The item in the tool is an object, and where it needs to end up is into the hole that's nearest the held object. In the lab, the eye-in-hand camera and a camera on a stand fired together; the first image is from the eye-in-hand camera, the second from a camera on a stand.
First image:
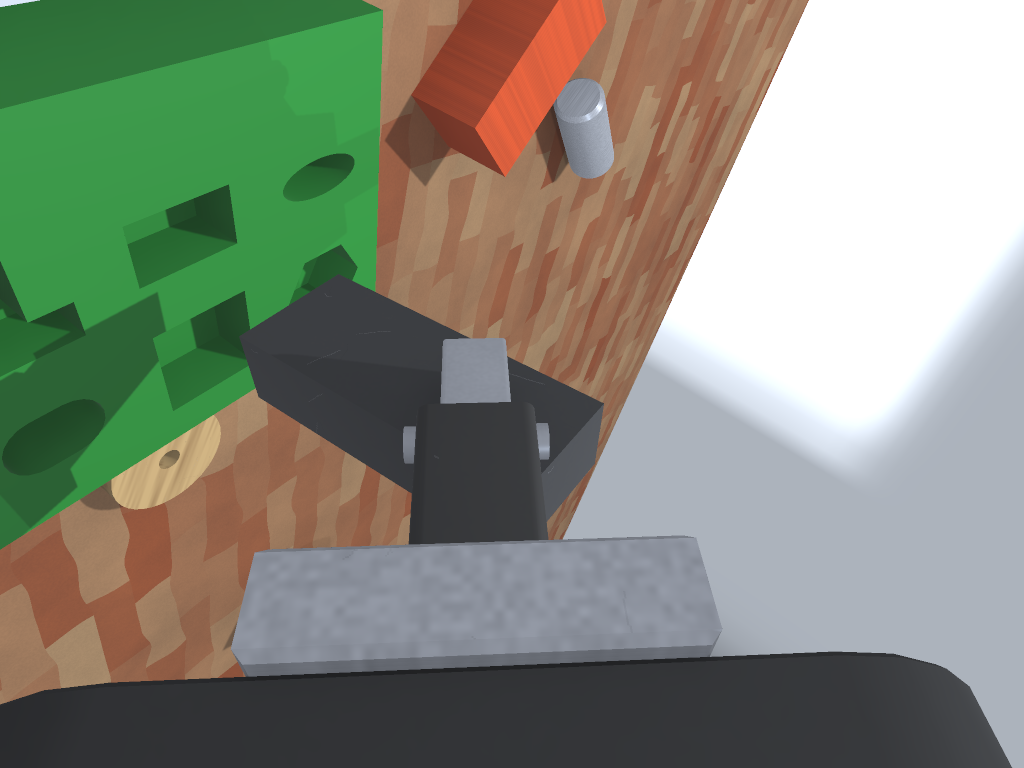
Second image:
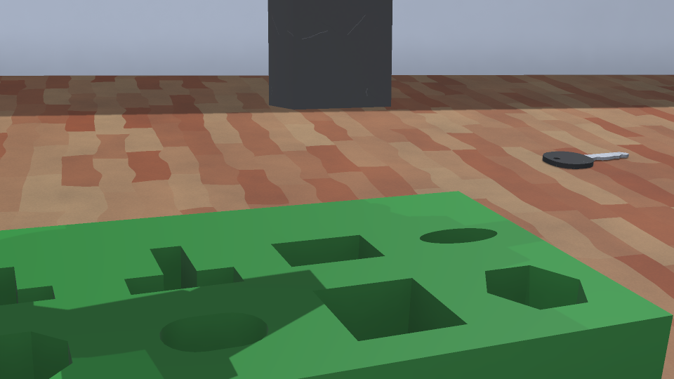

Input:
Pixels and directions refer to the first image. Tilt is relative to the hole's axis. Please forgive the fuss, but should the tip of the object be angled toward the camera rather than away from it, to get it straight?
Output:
Yes
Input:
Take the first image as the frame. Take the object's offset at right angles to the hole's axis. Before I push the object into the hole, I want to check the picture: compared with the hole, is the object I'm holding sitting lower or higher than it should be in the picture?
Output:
lower
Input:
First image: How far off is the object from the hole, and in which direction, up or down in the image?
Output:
3.1 mm down
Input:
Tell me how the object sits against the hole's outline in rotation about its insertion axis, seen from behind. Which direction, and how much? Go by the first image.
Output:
Counterclockwise, 3 degrees
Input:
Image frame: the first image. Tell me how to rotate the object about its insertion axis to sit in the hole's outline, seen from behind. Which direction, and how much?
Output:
Clockwise, 3 degrees
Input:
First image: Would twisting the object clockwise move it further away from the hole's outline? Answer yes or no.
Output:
No
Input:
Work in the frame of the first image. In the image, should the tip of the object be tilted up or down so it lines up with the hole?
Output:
up
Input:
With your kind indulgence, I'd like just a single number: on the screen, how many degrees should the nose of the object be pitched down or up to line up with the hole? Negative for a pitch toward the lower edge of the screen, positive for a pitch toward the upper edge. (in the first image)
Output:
+5°
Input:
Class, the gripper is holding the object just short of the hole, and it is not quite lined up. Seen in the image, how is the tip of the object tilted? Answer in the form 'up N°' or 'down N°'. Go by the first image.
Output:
down 5°
